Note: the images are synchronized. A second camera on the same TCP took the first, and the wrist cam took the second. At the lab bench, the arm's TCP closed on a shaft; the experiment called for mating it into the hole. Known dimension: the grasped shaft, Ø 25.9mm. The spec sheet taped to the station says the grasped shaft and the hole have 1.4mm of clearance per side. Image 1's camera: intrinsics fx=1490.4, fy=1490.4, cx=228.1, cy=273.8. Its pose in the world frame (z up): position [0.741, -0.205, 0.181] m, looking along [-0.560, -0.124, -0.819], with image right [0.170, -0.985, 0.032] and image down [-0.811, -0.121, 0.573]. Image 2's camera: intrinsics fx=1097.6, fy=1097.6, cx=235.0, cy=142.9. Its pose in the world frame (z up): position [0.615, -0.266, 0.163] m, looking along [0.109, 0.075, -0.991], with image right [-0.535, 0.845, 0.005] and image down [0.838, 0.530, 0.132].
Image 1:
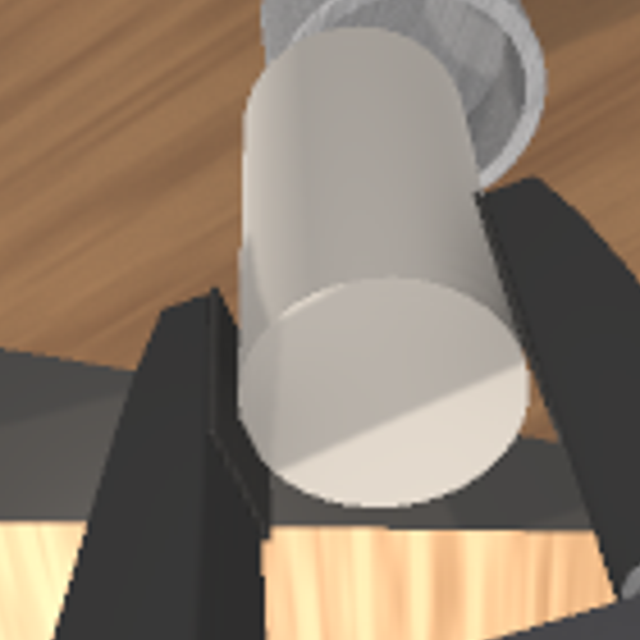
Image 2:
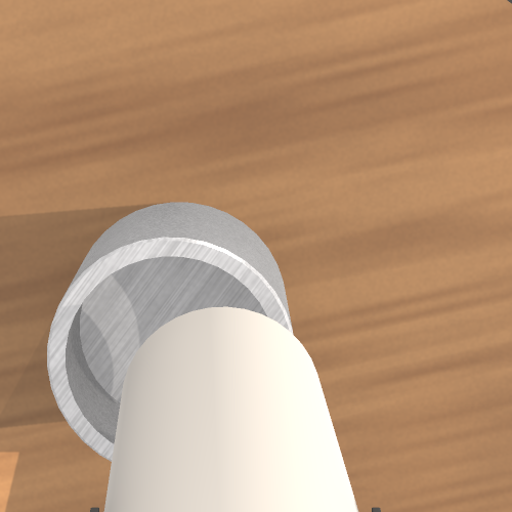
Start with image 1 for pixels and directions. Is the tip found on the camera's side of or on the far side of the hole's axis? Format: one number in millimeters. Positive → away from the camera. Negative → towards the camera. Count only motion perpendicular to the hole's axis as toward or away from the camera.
-2
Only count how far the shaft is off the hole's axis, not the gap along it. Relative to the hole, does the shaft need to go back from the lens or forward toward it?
Back from the lens, 2 mm.
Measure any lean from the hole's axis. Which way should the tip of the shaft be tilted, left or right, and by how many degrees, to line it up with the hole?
Left, 2 degrees
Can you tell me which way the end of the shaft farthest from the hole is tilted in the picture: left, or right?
Left
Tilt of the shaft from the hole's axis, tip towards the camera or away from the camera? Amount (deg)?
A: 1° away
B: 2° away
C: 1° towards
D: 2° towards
B
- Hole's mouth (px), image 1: (409, 101)
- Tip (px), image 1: (353, 127)
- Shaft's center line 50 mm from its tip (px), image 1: (381, 385)
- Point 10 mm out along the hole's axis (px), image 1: (420, 141)
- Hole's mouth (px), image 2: (171, 359)
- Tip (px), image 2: (221, 402)
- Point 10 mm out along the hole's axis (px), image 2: (167, 385)
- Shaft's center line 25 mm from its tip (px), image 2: (228, 498)
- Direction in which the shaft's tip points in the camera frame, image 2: [-0.04, -0.18, 0.98]
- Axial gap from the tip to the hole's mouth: 7 mm
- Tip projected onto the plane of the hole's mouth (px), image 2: (222, 383)
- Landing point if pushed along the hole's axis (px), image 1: (347, 99)
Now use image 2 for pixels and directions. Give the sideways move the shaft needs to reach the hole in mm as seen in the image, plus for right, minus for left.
-7 mm
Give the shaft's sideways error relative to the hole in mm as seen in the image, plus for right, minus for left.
+7 mm
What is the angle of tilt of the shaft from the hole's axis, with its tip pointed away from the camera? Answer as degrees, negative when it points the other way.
-3
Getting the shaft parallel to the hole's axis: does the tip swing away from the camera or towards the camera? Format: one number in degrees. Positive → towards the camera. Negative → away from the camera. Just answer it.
-3
